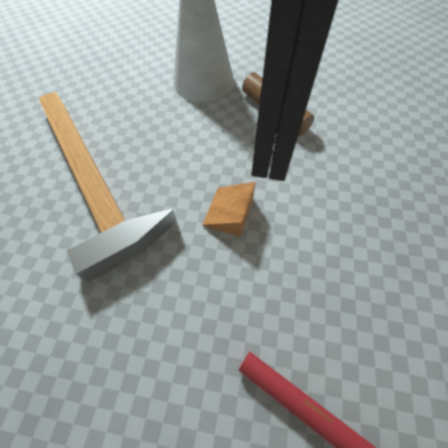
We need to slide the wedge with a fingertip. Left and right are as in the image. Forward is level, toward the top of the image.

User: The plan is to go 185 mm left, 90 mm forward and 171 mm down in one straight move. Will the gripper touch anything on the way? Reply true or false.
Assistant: false
